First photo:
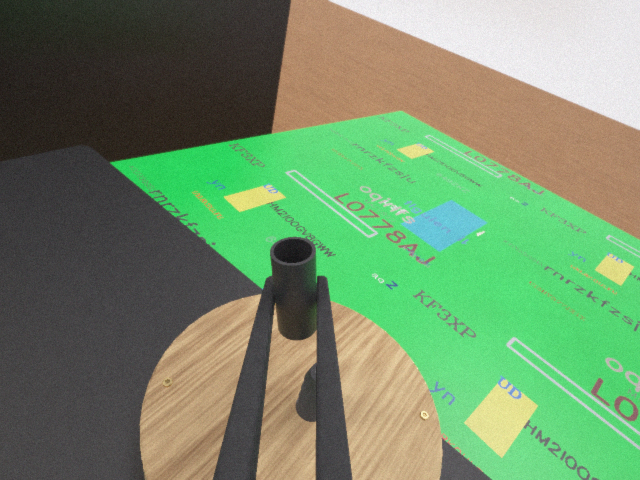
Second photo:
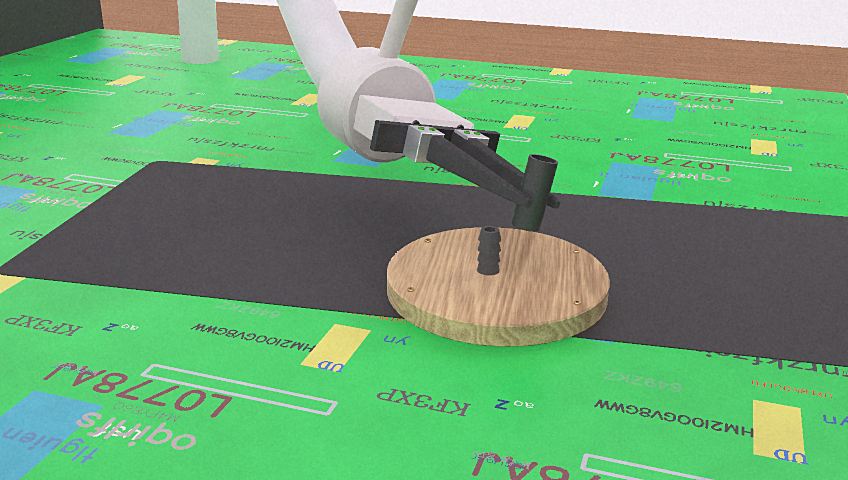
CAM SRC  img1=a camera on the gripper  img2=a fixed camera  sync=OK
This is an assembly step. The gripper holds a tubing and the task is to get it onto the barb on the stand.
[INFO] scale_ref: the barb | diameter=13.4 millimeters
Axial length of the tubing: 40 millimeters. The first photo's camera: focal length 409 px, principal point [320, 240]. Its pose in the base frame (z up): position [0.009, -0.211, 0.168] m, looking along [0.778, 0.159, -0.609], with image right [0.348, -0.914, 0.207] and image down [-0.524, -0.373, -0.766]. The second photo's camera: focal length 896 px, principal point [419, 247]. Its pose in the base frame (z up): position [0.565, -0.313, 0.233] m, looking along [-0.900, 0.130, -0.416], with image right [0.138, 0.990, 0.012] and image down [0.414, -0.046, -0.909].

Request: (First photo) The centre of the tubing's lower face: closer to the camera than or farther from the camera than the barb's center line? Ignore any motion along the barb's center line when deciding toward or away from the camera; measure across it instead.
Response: farther
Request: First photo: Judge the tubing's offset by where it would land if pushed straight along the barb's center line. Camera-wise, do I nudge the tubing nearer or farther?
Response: nearer
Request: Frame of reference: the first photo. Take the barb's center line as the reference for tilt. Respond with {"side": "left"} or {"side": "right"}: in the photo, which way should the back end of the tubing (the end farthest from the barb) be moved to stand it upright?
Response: {"side": "right"}
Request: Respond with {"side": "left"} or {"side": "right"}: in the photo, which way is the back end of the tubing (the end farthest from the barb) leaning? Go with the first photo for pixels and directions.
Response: {"side": "left"}
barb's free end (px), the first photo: [323, 372]
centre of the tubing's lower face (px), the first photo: [297, 325]
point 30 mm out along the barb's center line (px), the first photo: [341, 323]
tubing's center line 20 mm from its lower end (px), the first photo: [295, 290]
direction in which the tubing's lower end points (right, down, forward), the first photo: [0.01, 0.80, 0.61]
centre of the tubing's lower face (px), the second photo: [525, 226]
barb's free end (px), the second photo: [490, 229]
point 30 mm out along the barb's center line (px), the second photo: [492, 179]
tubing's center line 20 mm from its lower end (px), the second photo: [534, 192]
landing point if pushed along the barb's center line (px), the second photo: [524, 236]
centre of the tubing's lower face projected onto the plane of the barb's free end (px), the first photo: [295, 334]
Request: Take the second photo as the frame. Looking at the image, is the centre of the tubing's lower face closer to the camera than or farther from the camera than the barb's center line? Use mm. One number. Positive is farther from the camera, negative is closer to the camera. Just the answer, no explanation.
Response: -6.9
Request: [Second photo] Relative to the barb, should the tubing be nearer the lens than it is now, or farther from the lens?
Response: Farther
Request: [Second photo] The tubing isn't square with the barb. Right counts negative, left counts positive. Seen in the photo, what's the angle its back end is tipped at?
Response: -11°
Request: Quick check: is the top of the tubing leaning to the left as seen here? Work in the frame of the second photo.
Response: No.
